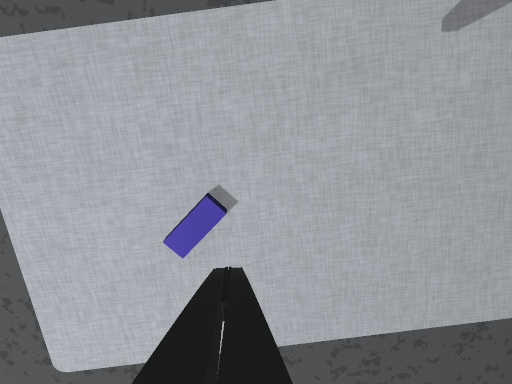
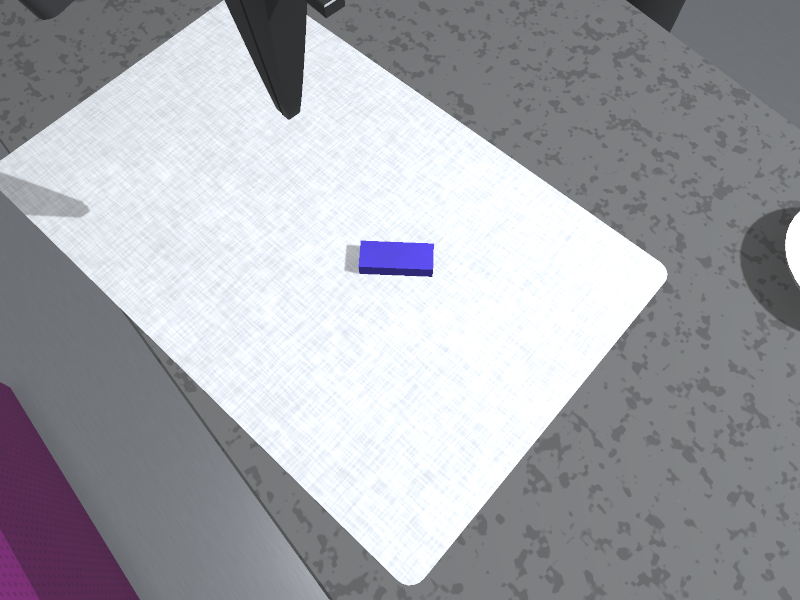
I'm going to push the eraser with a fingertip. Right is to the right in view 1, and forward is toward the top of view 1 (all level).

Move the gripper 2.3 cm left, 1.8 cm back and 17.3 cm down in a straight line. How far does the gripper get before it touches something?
About 16.5 cm
